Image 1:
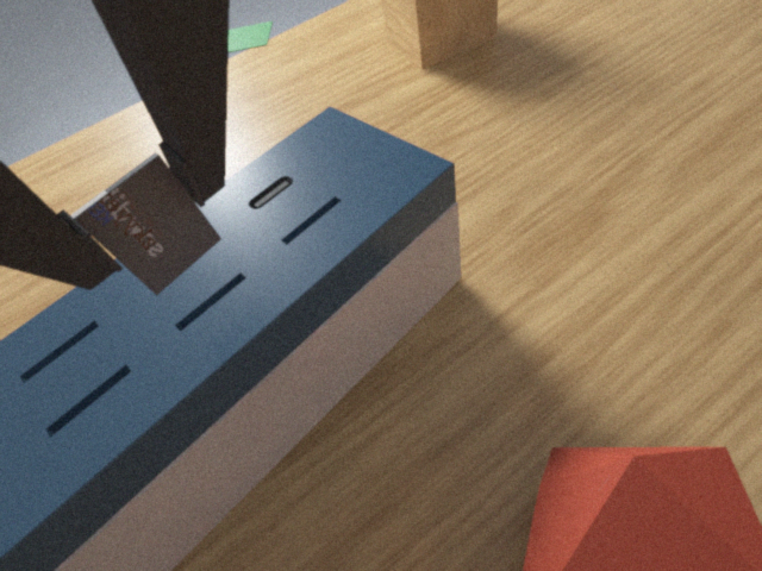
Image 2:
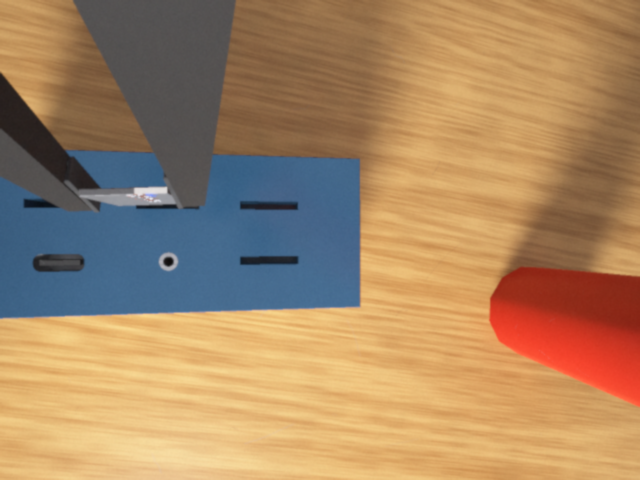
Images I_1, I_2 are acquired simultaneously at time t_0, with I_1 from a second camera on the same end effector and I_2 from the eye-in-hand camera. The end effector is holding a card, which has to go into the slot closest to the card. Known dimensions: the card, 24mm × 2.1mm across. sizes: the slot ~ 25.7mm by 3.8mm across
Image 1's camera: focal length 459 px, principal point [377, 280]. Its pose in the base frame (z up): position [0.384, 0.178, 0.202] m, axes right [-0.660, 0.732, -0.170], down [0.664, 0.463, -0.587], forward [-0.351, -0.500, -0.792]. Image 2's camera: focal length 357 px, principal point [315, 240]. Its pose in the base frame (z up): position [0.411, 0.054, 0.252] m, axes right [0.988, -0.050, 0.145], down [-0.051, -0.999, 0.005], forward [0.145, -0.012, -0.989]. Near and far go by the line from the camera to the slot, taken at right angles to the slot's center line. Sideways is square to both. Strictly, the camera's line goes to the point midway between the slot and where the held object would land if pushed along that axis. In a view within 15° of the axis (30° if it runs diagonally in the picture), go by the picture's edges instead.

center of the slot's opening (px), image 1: [211, 301]
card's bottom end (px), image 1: [188, 265]
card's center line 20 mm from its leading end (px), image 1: [146, 218]
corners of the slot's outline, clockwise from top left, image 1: [174, 325], [240, 272], [246, 277], [180, 331]
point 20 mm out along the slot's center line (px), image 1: [179, 261]
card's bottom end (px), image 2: [152, 201]
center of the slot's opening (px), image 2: [168, 204]
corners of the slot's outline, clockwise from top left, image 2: [136, 199], [199, 200], [199, 209], [136, 208]
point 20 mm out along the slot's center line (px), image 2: [154, 199]
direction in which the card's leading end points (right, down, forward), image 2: [-0.18, -0.01, 0.98]
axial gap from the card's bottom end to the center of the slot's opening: 16.4 mm
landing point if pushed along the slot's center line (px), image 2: [164, 205]
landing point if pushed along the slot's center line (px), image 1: [214, 297]
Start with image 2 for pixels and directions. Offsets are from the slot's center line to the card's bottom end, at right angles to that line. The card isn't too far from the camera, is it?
Yes, it is.
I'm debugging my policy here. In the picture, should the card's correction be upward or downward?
Upward
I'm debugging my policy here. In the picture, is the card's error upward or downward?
Downward
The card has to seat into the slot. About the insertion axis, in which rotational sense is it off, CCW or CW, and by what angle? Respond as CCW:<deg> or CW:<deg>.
CCW:3.1
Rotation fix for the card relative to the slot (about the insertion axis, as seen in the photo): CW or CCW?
CW
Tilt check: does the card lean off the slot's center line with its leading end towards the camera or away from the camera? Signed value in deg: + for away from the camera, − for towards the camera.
2.3
